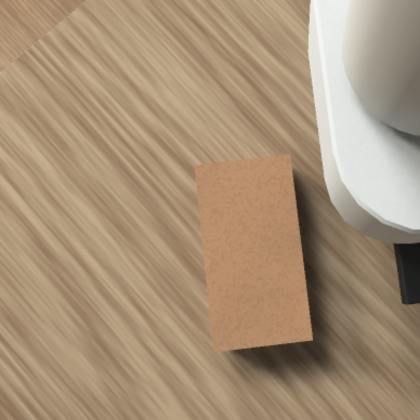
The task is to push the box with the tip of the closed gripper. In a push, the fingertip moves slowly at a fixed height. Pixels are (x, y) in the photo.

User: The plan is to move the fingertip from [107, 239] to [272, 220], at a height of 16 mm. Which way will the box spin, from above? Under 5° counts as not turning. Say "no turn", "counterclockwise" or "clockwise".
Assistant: clockwise
